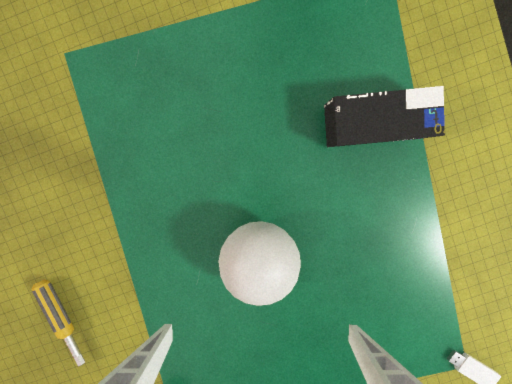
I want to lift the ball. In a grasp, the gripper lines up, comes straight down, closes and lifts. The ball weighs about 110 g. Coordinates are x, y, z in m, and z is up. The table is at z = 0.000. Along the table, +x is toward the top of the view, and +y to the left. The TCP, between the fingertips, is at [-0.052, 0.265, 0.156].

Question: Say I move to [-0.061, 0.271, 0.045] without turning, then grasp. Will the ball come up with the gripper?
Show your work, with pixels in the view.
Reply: Open fingertips: [204, 267] and [302, 267]
Their height above the table: 0.045 m
Way in: clear.
The fingers overlap it by 0.025 m from their tips.
Width at the pads: 0.066 m
Once gripped, the pads press on it about 10° from head-on.
Weight: about 110 g
Center of mass: [259, 262], 0.001 m horizontally from the middle of where it's gripped
The pads can hold that.
Answer: Yes
